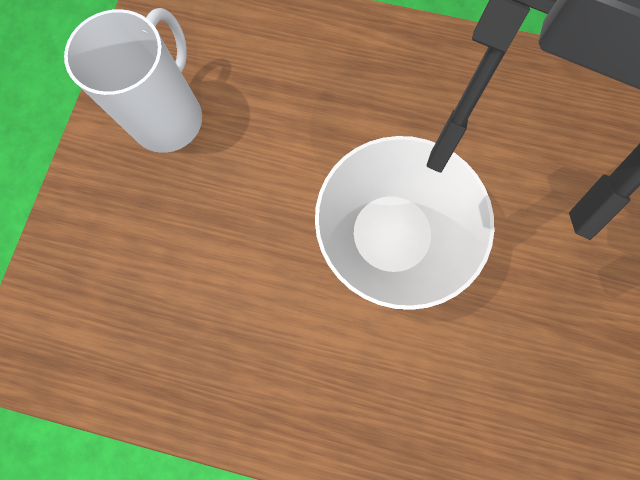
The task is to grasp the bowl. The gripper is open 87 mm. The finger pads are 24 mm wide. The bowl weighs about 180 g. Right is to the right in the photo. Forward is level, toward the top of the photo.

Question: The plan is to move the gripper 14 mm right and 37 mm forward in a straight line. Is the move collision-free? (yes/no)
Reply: yes
